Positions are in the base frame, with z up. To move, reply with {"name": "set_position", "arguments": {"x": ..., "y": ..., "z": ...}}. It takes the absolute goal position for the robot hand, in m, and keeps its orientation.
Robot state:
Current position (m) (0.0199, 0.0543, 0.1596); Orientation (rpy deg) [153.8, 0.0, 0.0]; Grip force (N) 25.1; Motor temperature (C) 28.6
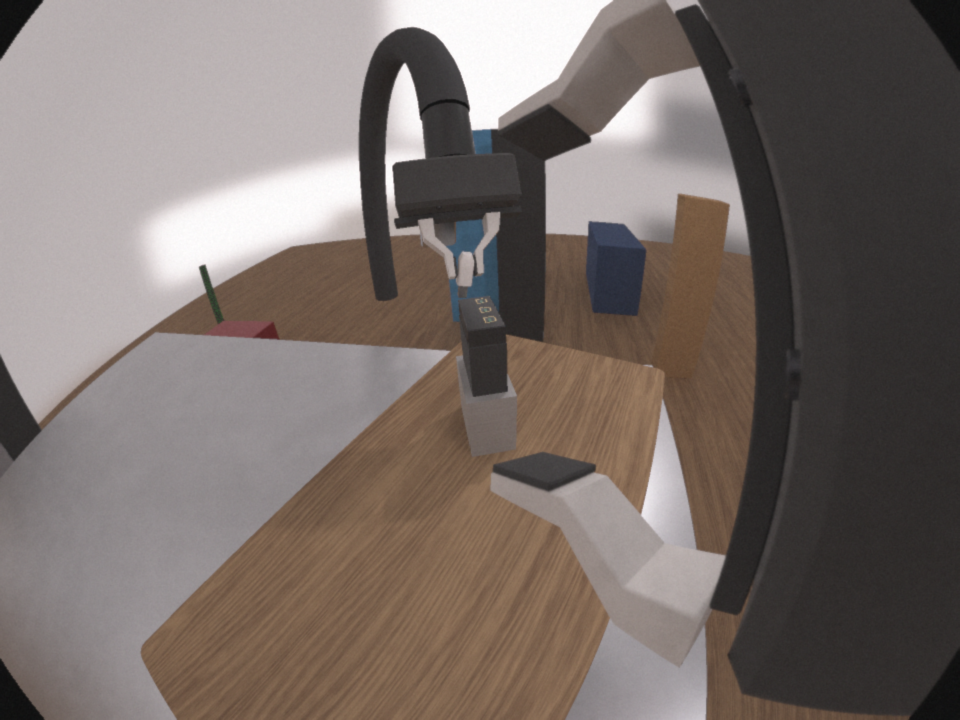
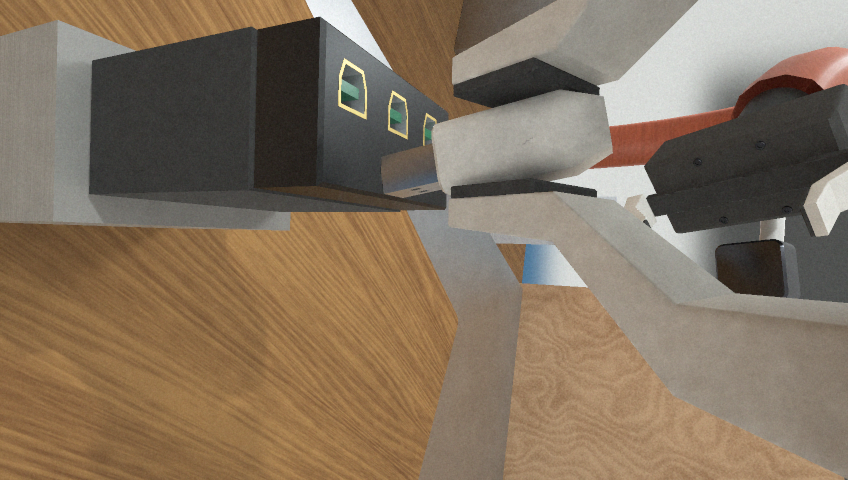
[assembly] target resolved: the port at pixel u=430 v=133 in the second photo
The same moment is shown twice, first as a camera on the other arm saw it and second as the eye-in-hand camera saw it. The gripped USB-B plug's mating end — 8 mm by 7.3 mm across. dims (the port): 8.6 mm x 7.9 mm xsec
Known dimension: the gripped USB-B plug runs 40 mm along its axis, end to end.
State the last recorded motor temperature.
28.6 C
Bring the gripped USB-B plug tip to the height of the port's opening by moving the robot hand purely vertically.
{"name": "set_position", "arguments": {"x": 0.0199, "y": 0.0543, "z": 0.1521}}
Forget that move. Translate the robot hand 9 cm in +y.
{"name": "set_position", "arguments": {"x": 0.0199, "y": 0.1443, "z": 0.1596}}
